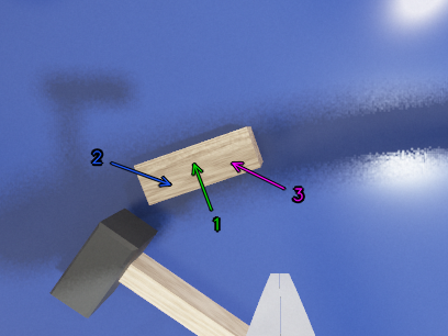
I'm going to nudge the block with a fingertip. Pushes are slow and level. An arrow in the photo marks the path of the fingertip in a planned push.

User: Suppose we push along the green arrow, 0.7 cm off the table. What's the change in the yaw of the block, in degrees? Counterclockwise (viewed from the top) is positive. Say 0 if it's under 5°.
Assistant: -23
